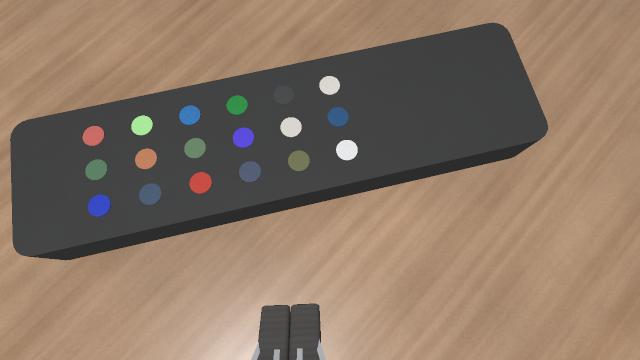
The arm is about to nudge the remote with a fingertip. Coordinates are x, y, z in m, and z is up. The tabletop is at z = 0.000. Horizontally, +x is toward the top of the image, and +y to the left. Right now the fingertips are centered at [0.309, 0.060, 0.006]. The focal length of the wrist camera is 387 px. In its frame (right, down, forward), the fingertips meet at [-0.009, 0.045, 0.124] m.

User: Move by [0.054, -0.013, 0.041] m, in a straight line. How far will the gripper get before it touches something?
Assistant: All the way

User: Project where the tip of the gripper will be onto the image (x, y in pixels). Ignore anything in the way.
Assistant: [334, 106]

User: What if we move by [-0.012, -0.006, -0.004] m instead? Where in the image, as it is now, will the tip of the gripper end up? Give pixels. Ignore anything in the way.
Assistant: [311, 357]

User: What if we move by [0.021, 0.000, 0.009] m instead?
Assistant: [291, 252]
